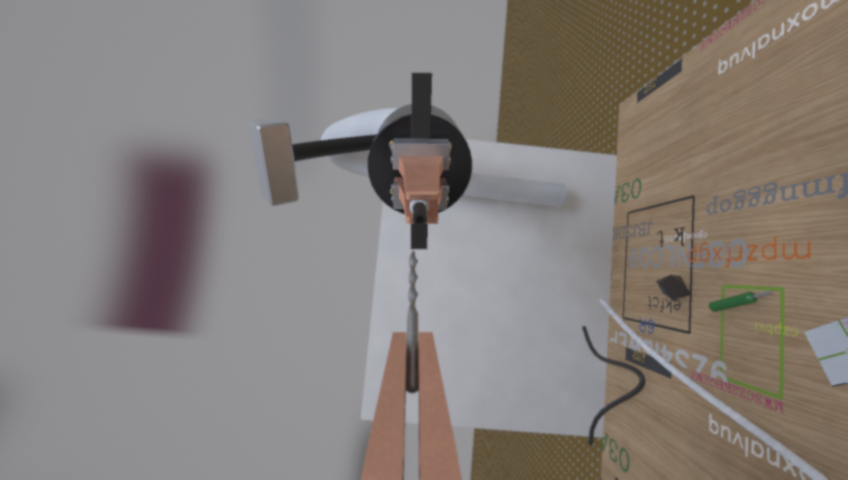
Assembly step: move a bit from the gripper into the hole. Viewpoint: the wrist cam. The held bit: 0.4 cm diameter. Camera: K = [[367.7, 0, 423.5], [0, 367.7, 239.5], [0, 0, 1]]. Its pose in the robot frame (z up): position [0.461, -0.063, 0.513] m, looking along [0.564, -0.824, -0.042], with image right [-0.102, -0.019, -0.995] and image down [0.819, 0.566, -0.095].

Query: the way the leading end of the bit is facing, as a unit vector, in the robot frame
[-0.02, -1.00, 0.04]
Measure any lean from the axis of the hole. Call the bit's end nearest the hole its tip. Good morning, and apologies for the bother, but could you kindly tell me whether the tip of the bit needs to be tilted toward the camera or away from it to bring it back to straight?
Away
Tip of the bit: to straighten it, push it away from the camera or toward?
Away
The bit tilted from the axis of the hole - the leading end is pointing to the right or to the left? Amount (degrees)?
1° right
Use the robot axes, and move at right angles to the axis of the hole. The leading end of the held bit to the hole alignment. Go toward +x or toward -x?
-x
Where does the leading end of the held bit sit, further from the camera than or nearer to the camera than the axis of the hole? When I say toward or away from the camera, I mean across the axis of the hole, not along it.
further
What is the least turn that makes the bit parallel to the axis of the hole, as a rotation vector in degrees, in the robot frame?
[1, 0, 12]
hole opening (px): x=420, y=219
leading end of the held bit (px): x=413, y=254
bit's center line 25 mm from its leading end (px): x=413, y=294
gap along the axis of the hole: 24 mm
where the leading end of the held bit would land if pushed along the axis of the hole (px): x=413, y=232
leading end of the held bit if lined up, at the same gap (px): x=420, y=239
